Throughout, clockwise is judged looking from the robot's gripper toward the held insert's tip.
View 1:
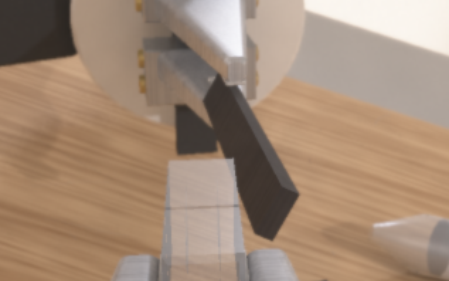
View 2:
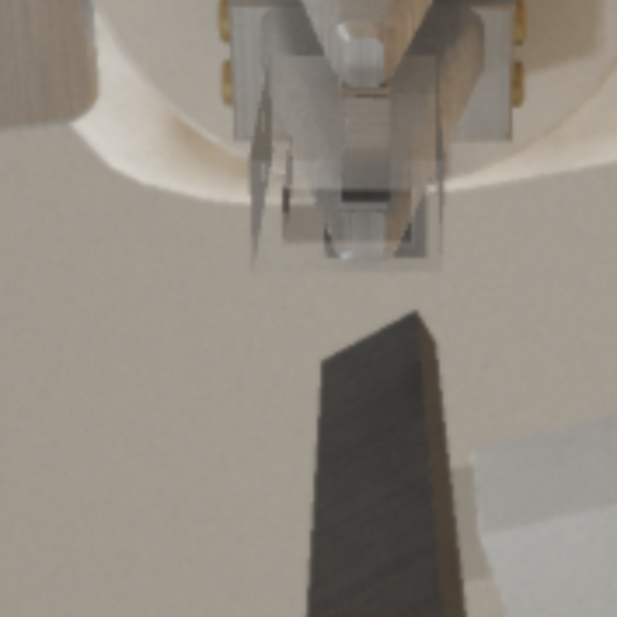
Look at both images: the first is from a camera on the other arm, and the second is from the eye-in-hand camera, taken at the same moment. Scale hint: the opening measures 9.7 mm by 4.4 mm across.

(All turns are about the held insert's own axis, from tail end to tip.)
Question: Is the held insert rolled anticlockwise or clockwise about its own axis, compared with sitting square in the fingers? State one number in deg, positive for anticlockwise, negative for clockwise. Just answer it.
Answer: 29.3

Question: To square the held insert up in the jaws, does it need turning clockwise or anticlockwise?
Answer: Clockwise
